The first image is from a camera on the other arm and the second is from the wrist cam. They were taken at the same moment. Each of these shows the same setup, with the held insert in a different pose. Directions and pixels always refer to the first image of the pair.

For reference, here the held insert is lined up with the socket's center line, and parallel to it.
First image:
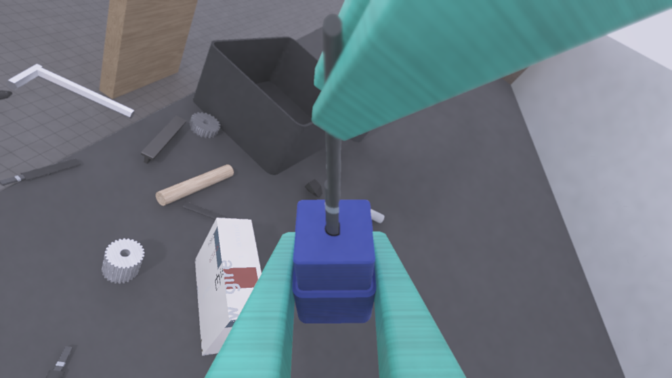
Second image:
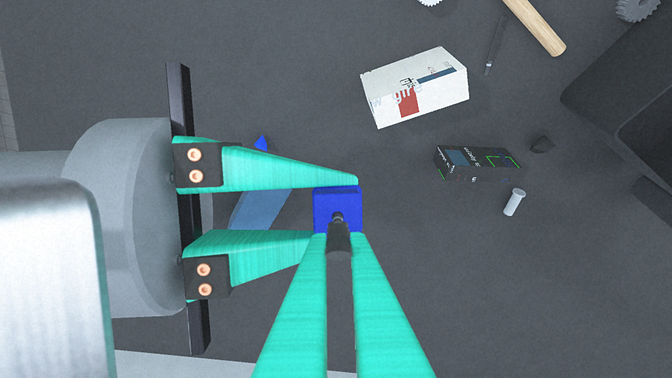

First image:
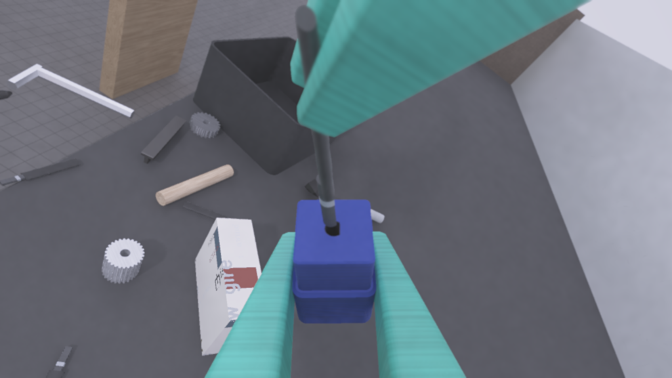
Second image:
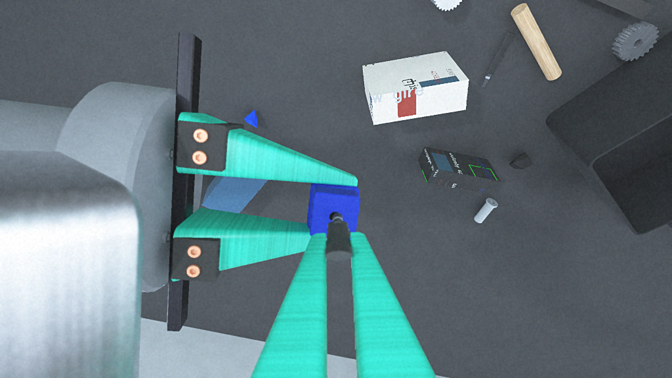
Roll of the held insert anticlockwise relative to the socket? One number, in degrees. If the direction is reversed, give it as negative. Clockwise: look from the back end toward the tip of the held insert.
+8.8

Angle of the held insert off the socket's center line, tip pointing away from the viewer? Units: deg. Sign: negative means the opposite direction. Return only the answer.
+3.8
